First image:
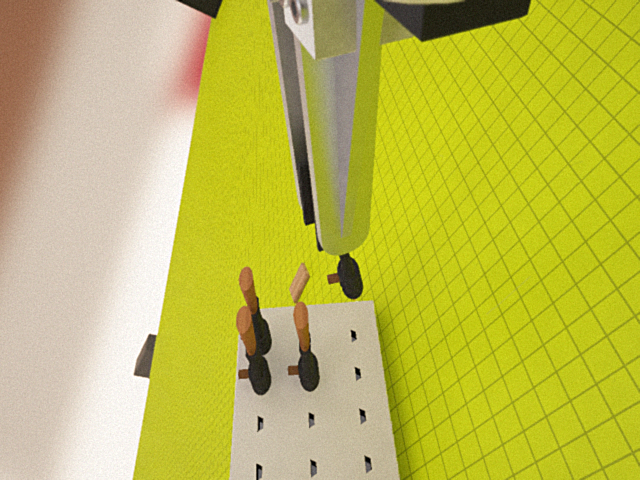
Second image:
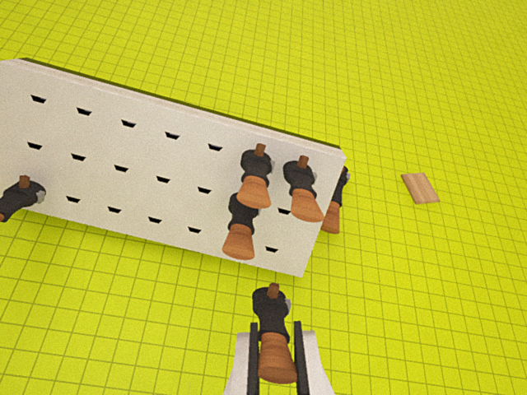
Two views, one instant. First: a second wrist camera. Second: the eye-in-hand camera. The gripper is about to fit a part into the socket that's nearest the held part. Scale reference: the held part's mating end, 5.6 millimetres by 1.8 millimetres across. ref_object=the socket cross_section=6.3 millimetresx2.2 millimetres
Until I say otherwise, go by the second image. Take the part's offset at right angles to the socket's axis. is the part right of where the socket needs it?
no
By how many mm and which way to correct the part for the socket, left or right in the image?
2 mm right
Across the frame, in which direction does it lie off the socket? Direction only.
left
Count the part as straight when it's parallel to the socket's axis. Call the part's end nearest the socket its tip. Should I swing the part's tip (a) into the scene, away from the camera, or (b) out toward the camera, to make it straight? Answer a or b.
b
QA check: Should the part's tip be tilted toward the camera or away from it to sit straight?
The tip should be tilted 8° toward the camera.
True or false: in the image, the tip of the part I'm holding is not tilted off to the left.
False
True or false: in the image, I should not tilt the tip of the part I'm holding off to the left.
True
